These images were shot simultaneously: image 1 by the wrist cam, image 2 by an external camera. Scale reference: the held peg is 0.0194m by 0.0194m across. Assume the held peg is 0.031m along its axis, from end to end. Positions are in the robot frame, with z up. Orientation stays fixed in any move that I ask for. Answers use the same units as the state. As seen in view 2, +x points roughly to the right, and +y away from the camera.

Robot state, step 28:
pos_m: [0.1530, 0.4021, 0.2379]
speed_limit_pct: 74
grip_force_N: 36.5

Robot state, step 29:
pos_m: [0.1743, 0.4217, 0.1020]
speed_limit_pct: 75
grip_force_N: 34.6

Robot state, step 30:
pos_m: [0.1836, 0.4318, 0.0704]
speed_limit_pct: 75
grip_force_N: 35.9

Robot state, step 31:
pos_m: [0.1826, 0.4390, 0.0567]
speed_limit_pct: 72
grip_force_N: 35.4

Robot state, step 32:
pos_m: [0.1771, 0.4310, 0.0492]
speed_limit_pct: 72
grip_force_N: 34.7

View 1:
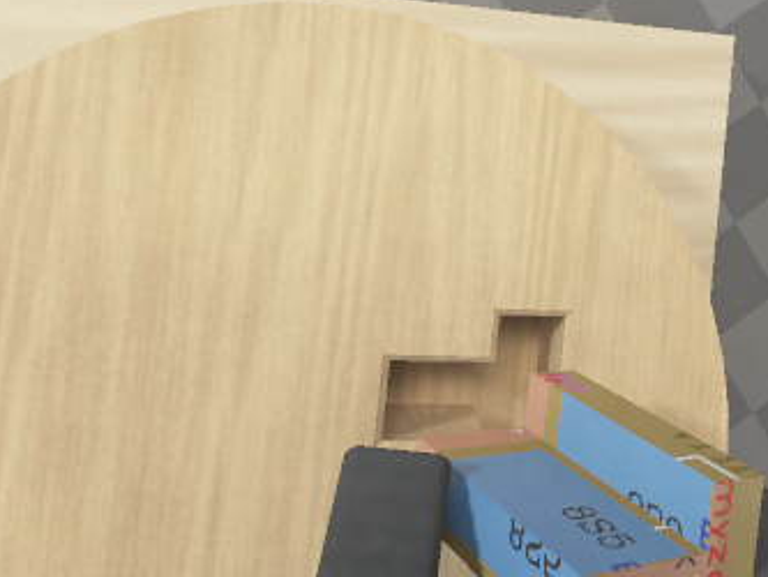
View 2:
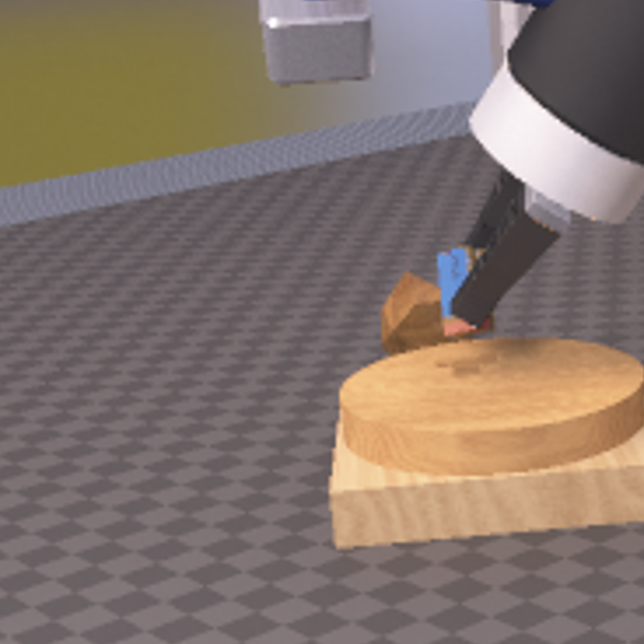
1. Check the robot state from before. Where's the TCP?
[0.1771, 0.4310, 0.0492]

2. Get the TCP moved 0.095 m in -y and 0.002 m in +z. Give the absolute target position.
[0.1771, 0.3360, 0.0512]
